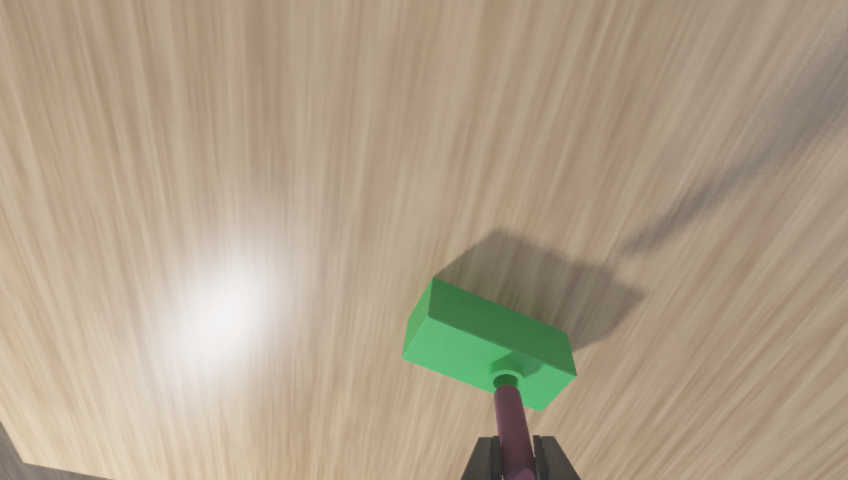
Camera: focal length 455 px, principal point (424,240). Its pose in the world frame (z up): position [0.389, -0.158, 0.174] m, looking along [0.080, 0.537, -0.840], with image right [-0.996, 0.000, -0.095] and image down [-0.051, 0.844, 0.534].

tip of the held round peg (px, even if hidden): (507,395)
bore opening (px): (506,383)
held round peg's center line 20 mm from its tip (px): (511,424)
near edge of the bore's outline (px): (505,374)
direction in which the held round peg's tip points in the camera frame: [0.08, -0.24, 0.97]
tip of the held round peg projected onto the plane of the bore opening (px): (505,377)
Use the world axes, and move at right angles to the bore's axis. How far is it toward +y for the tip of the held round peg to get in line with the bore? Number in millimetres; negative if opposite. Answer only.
3.5
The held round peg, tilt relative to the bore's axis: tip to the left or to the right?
left
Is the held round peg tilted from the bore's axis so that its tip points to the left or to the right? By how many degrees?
3 degrees left
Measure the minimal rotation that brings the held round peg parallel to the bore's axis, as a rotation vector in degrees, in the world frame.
[-19, 0, 0]
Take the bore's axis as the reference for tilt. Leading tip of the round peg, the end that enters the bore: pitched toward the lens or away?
Away
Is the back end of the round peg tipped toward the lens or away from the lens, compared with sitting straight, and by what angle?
Toward the lens, 18°
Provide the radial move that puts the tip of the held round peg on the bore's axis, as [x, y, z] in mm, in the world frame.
[-0.6, 3.5, 0.0]
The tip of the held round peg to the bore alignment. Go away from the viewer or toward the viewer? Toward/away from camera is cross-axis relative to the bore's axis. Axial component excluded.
away
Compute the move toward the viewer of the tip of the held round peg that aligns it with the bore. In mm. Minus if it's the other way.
-3.6
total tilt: 19 degrees
